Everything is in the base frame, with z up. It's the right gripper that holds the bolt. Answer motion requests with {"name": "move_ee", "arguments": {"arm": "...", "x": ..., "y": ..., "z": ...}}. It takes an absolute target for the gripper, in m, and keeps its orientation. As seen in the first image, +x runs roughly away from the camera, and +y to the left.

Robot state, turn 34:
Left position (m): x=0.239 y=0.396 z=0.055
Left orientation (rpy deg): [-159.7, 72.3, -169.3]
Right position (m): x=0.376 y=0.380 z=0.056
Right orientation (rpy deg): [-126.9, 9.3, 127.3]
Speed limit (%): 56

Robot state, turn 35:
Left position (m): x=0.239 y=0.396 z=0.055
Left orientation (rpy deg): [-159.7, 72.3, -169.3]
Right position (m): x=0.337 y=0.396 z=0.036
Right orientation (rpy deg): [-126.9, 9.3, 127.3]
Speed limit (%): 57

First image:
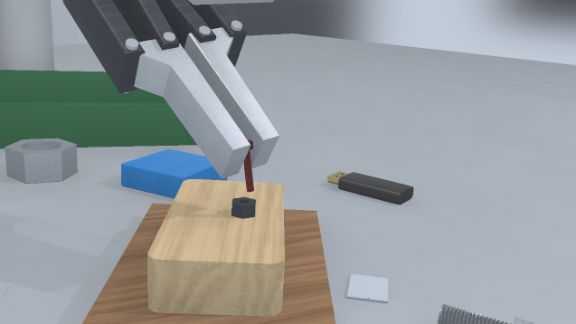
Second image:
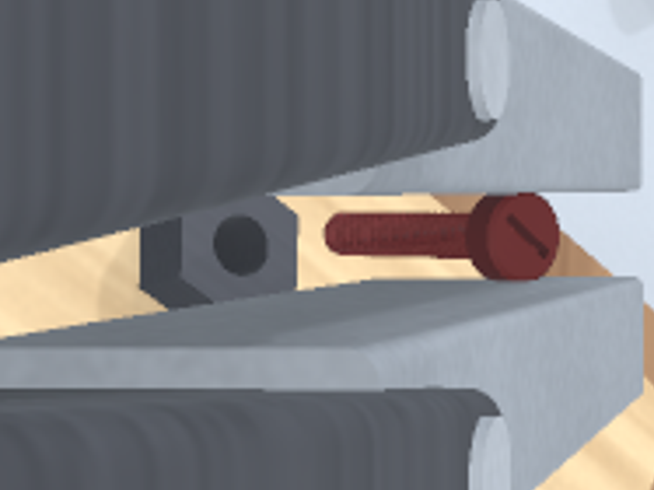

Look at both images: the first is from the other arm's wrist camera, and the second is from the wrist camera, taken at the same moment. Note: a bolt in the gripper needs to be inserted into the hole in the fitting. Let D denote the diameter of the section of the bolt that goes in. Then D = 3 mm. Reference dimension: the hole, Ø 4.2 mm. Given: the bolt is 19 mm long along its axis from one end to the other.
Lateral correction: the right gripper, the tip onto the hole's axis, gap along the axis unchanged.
{"name": "move_ee", "arguments": {"arm": "right", "x": 0.340, "y": 0.398, "z": 0.036}}
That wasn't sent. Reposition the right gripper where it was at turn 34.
{"name": "move_ee", "arguments": {"arm": "right", "x": 0.376, "y": 0.380, "z": 0.056}}
